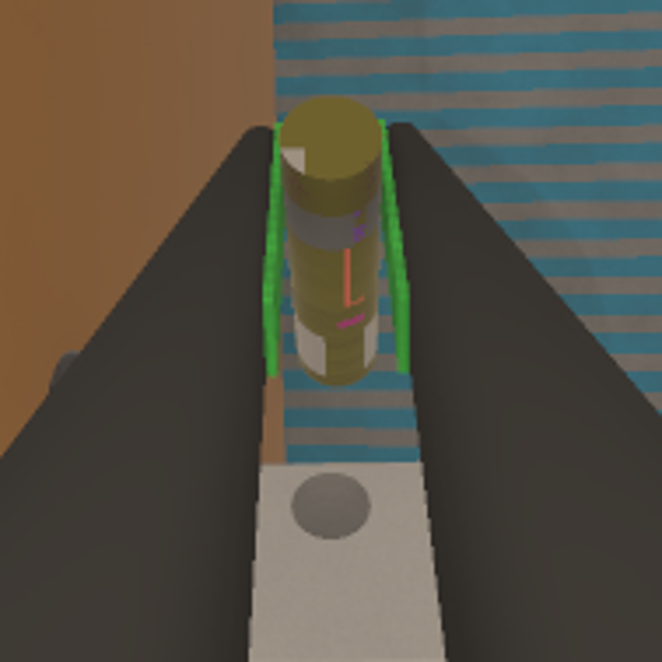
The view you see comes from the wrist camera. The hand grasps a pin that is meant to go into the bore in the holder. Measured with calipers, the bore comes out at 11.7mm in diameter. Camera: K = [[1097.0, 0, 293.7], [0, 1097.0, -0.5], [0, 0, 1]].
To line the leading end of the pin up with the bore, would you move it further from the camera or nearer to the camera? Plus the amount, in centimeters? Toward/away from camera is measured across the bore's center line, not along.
0.47 cm nearer
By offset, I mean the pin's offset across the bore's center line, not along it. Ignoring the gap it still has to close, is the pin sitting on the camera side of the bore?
No
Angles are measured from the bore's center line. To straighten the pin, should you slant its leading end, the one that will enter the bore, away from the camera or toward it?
toward
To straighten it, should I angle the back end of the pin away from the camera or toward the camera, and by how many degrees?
Away from the camera, 21 degrees
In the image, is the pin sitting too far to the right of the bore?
Yes
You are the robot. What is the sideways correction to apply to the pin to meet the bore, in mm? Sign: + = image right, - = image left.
-1.6 mm
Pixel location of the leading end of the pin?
(336, 348)
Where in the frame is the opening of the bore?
(330, 504)
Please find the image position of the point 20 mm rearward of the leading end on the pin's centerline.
(334, 276)
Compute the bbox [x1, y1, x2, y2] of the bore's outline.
[291, 472, 370, 539]
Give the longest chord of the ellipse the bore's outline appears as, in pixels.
79
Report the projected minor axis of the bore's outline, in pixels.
66
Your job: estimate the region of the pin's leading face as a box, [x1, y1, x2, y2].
[297, 311, 376, 386]
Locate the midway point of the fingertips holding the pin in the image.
(331, 151)
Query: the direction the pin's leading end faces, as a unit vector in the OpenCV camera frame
[0.04, 0.69, 0.72]
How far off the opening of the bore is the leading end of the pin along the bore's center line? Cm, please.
2.57 cm
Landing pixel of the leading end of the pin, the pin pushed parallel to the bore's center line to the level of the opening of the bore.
(340, 478)
